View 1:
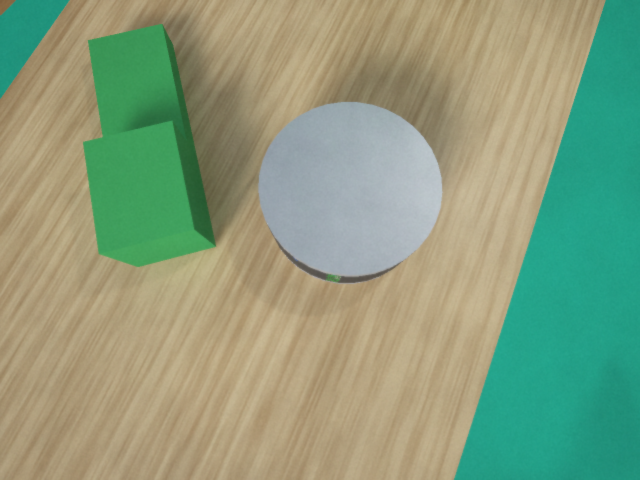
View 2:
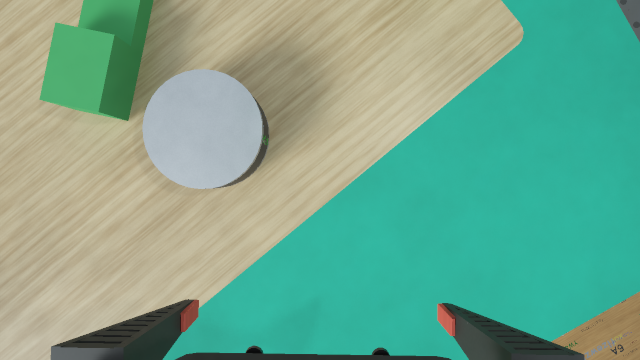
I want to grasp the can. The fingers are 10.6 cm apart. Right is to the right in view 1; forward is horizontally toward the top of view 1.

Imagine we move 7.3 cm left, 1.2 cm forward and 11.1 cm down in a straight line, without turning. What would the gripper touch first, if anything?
Nothing
